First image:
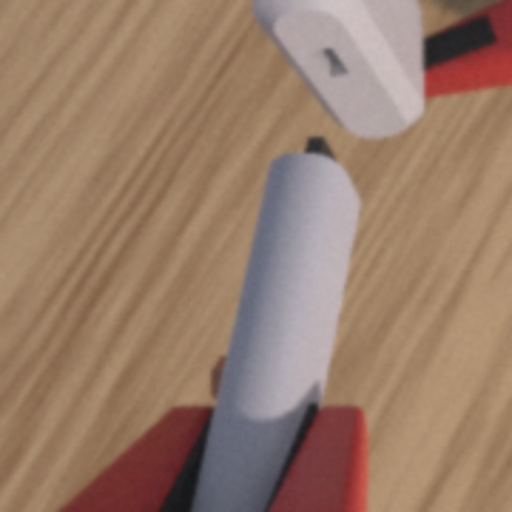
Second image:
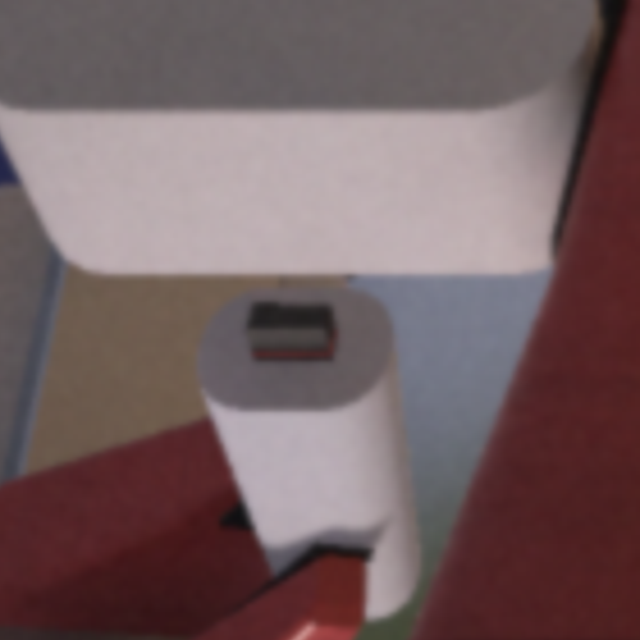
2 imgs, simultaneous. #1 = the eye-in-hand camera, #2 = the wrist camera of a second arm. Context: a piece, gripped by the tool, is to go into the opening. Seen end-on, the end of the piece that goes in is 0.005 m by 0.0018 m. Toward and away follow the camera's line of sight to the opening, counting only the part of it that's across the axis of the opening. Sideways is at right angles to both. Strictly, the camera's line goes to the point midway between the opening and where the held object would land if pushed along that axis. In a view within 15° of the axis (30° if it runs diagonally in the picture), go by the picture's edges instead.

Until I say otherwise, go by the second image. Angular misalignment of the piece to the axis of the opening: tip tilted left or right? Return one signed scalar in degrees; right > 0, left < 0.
3.0

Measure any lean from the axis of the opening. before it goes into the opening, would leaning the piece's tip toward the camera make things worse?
yes

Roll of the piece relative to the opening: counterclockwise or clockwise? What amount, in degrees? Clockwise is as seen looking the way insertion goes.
clockwise, 3.1 degrees

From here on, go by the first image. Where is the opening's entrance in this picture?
(330,62)

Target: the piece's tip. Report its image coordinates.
(323,149)

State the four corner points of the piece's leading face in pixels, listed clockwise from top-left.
(307,136), (324,135), (338,161), (322,162)

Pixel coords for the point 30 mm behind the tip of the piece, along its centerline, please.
(268,413)

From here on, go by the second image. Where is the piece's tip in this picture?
(288,316)

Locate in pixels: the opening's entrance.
(281,198)

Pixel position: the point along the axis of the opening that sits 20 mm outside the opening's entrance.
(344,374)

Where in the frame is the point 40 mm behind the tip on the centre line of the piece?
(342,536)

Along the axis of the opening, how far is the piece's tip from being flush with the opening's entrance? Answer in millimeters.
12.6 mm

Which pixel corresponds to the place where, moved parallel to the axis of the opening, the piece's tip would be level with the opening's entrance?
(244,201)

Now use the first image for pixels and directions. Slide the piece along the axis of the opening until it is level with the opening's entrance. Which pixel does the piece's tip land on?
(325,52)
